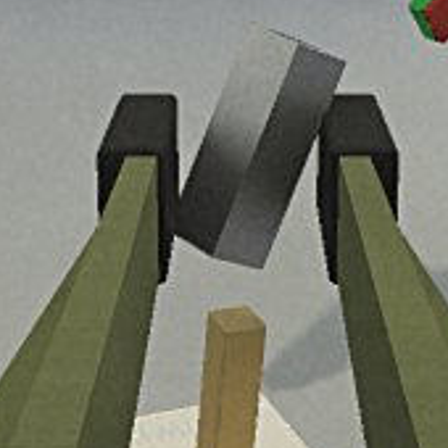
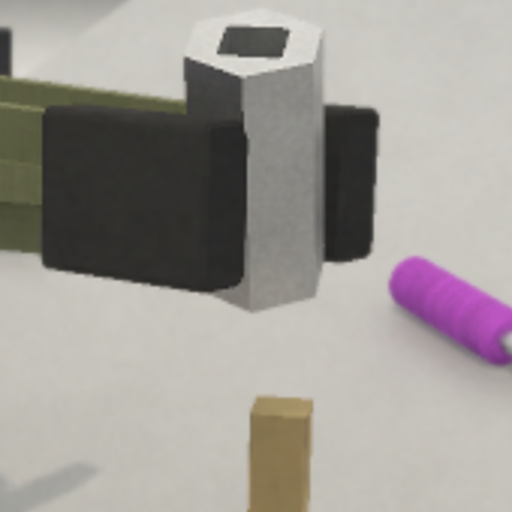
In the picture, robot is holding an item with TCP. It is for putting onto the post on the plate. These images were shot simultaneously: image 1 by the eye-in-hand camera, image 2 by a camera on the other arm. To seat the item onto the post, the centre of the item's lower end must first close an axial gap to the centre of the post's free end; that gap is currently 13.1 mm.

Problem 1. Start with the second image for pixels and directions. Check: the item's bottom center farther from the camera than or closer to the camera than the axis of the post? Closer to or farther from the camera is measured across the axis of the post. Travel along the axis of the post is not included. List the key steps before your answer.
The second image: bottom at (261, 275), post at (281, 406)
The first image: bottom at (216, 243), post at (237, 318)
Let g be the gap along the axis, d the offset away from the second image's camera, and s the offset to the right in the second image
s ≈ -2.6 mm
In the second image it looks 14.4 mm out along the axis: 0.94 g + 0.33 d = 14.4
In the first image it looks -3.6 mm across the axis (right is positive): -0.82 d - 0.57 s = -3.6
Solving: g = 13.1 mm, d = 6.2 mm
Final answer: Farther

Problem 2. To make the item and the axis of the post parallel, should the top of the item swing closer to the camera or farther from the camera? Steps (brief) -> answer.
If it were straight, the item would be seen about 75° from end-on
It's seen about 56° from end-on
Its top leans 75 - 56 = 19° closer to the camera, so its bottom points farther from the camera
Final answer: Farther

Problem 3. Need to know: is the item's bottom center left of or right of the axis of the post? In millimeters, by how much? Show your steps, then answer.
Bottom at (261, 275), post at (281, 406)
Gap along the axis ≈ 13.1 mm
Pushed straight on, it lands at (258, 387)
Its miss has a component of 23.5 px left
Scale that way ≈ 8.96 px/mm
Offset = 23.5 / 8.96 = 2.6 mm
Final answer: 2.6 mm left

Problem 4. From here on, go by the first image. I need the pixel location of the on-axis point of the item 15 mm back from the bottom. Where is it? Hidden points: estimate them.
(259, 137)

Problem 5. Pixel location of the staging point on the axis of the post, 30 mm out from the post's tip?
(257, 109)

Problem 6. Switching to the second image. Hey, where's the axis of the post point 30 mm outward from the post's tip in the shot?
(289, 136)

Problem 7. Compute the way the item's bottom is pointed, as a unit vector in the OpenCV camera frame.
[0.01, 0.79, 0.62]

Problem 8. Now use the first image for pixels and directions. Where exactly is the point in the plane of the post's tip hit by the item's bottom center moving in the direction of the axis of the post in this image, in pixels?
(207, 336)

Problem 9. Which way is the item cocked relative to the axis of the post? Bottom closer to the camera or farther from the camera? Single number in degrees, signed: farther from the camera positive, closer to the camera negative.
-8

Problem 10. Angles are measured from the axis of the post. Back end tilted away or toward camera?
away
